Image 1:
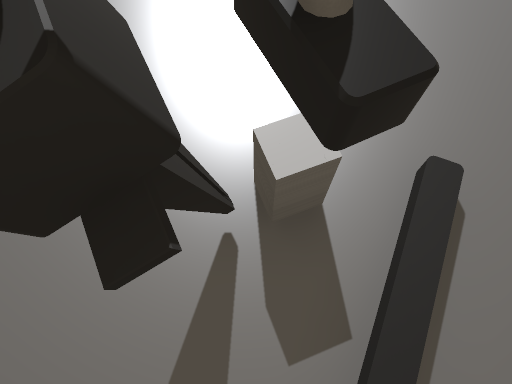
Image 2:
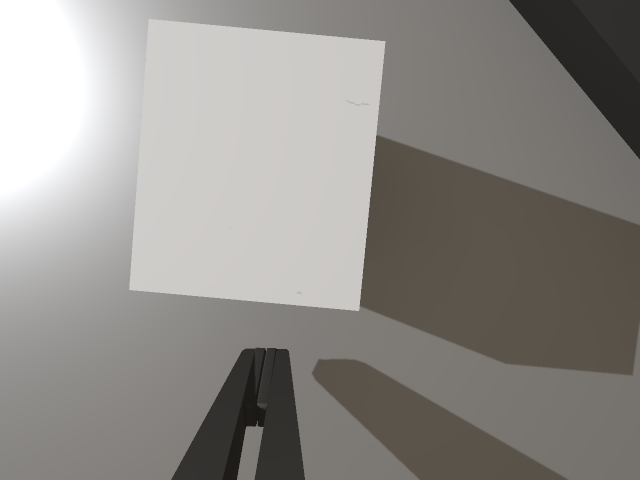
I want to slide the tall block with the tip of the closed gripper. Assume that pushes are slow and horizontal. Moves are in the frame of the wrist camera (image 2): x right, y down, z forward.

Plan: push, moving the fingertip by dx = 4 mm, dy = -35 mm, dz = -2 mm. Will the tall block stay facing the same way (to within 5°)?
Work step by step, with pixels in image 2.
The push goes from (266, 357) to (282, 205).
In image 2, it goes mostly up.
The center of mass is at (276, 182). Projected to the push's height, it's at (283, 186).
The push's line passes through the center of mass.
Pushing up, through the center of mass, slides it with almost no turn.
Answer: Yes

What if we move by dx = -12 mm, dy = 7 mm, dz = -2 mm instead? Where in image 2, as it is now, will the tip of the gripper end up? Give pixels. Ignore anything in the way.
(213, 388)

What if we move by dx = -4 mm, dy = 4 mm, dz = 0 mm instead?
(247, 376)
